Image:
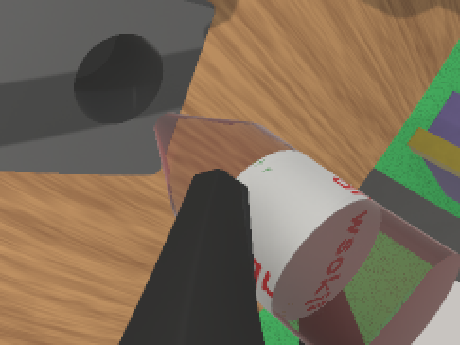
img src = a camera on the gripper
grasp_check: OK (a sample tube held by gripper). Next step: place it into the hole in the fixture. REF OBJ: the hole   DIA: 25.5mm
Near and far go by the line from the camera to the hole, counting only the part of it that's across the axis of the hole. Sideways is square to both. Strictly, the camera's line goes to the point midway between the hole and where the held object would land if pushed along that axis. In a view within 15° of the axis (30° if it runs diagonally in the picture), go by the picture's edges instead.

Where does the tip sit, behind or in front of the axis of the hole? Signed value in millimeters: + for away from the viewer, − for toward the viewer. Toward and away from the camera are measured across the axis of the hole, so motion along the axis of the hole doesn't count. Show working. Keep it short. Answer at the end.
Tip at (166, 125), hole at (120, 80)
Gap along the axis ≈ 23.9 mm
Pushed straight in, it lands at (120, 80)
Its miss has a component of 0.0 px toward the viewer
Scale that way ≈ 3.17 px/mm
Offset = 0.0 / 3.17 = 0.0 mm
Answer: 0.0
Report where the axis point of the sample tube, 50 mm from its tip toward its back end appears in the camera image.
(330, 263)
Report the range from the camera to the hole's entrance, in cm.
13.5 cm
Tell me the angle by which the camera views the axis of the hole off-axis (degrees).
36 degrees
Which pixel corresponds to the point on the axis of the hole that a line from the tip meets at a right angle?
(166, 124)
